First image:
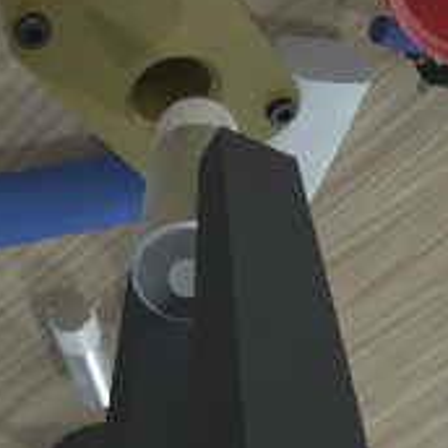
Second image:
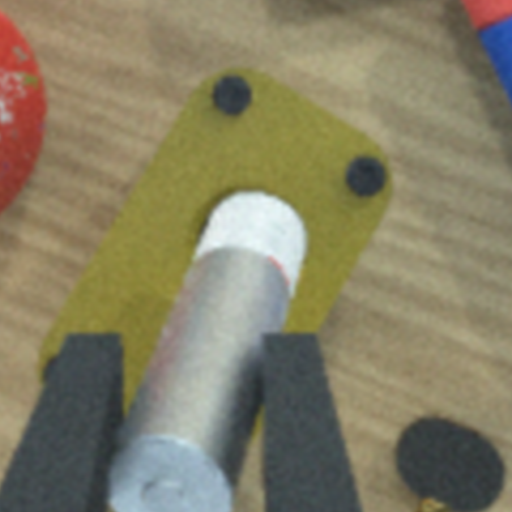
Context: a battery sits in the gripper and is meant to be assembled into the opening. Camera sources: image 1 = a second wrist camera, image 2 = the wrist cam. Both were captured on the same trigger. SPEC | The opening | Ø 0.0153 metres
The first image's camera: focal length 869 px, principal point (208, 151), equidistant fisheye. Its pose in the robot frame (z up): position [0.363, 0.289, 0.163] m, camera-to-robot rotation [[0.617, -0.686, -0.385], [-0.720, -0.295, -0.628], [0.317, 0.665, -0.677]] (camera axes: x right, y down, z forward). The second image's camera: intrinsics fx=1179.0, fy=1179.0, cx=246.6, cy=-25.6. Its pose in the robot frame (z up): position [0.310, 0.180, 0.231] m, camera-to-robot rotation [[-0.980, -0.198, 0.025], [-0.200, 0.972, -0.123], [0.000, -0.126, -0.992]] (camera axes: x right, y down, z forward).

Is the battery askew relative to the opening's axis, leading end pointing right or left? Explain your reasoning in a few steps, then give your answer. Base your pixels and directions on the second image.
Leading end at (257, 235)
50 mm back along its center line: (166, 492)
If it were straight, that would be at (261, 281)
The difference has a component of 96.3 px left
At about 9.61 px/mm, that's 96.3 / 9.61 = 10.0 mm
Its back end leans asin(10.0 / 50) = 12° that way, so its leading end points right
So: right
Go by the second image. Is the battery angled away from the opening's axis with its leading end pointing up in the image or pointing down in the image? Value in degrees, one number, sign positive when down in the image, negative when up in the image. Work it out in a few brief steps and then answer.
Leading end at (257, 235)
50 mm back along its center line: (166, 492)
If it were straight, that would be at (261, 281)
The difference has a component of 225.4 px down in the image
At about 9.96 px/mm, that's 225.4 / 9.96 = 22.6 mm
Its back end leans asin(22.6 / 50) = 27° that way, so its leading end points up in the image
So: -27
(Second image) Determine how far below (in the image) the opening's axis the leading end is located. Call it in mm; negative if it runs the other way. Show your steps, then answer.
Leading end at (257, 235), opening at (247, 247)
Gap along the axis ≈ 8.4 mm
Pushed straight in, it lands at (256, 230)
Its miss has a component of 17.7 px up in the image
Scale that way ≈ 6.74 px/mm
Offset = 17.7 / 6.74 = 2.6 mm
So: -2.6
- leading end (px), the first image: (197, 135)
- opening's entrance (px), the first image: (174, 96)
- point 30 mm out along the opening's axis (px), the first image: (229, 215)
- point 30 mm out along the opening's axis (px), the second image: (247, 272)
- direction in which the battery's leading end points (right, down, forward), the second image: [0.20, -0.34, 0.92]
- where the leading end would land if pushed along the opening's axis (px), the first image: (182, 105)
